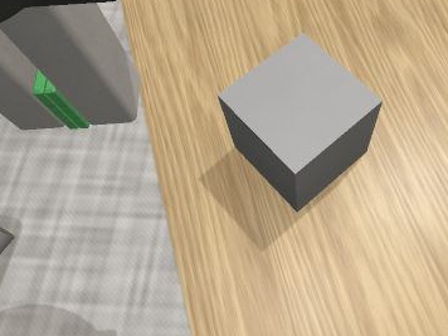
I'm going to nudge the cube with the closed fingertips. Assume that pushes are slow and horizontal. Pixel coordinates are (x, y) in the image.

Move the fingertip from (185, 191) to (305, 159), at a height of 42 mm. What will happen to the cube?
It slides, and turns counterclockwise by about 30° (seen from above).
